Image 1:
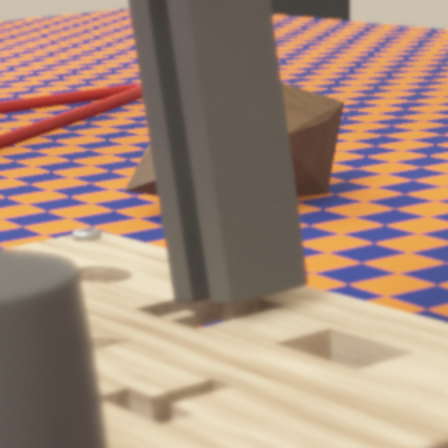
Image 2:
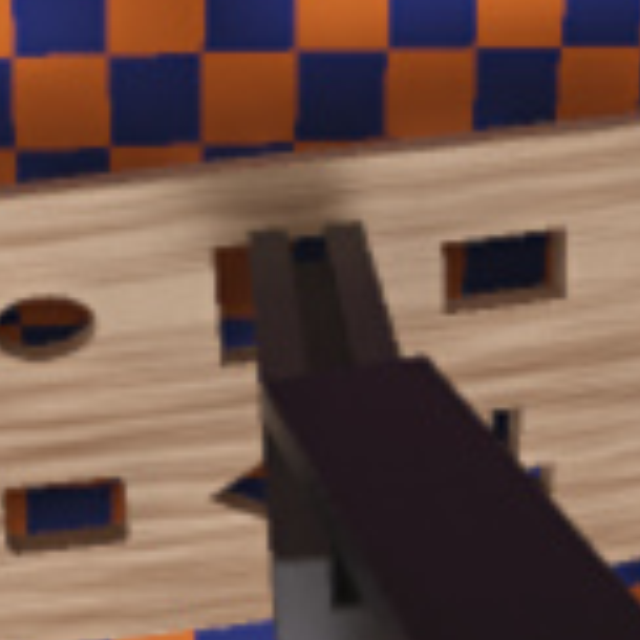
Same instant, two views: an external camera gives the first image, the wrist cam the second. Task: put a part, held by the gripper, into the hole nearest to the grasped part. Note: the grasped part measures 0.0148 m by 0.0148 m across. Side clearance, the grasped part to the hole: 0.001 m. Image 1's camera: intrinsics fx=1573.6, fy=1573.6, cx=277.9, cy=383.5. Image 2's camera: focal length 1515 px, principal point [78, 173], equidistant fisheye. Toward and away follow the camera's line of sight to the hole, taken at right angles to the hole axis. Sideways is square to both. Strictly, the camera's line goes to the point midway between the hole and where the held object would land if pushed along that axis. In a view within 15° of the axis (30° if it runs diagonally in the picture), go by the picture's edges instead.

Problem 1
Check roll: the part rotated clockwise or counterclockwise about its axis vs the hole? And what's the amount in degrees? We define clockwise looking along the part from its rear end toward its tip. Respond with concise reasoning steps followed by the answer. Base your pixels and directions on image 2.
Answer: Across its tip, its midline runs from [252, 283] to [364, 273]
Matched to the hole, that would run from [252, 282] to [365, 274]
So it's rolled about 1° counterclockwise
Final answer: counterclockwise, 1°
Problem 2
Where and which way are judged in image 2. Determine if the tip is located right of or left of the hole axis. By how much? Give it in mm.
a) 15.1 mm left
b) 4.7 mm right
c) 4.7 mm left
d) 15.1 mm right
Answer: b
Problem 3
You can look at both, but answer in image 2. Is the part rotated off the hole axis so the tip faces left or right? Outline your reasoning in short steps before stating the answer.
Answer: Tip at [308, 278]
50 mm back along its center line: [338, 455]
If it were straight, that would be at [405, 447]
The difference has a component of 63.5 px left
At about 10.0 px/mm, that's 63.5 / 10.0 = 6.4 mm
Its rear end leans asin(6.4 / 50) = 7° that way, so its tip points right
Final answer: right
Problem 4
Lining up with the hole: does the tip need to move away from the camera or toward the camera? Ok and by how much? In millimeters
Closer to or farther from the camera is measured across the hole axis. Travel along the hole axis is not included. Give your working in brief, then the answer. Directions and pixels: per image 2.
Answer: Image 2: tip at [308, 278], hole at [279, 300]
Image 1: tip at [241, 293], hole at [209, 307]
Let g be the gap along the axis, d the offset away from image 2's camera, and s the offset to the right in image 2
s ≈ 4.7 mm
In image 2 it looks -0.8 mm out along the axis: 0.4 g + 0.92 d - 0.03 s = -0.8
In image 1 it looks 1.8 mm out along the axis: 0.96 g - 0.22 d - 0.14 s = 1.8
Solving: g = 2.2 mm, d = -1.7 mm
Final answer: away, 1.7 mm
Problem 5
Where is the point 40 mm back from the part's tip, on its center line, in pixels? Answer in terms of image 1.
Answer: [202, 27]
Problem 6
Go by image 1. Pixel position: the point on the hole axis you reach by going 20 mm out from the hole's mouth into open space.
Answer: [201, 178]
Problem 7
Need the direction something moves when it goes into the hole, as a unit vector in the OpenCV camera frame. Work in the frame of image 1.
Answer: [0.05, 0.95, 0.31]
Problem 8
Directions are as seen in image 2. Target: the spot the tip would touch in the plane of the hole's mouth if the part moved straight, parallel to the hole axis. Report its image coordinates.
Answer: [305, 273]
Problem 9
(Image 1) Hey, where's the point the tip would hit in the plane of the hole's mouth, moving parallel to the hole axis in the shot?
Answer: [241, 307]
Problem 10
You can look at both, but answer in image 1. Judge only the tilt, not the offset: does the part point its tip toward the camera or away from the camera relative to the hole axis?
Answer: toward
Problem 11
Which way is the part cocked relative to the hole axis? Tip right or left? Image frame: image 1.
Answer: right
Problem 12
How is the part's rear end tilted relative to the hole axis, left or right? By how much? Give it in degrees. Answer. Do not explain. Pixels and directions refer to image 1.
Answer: left, 5°
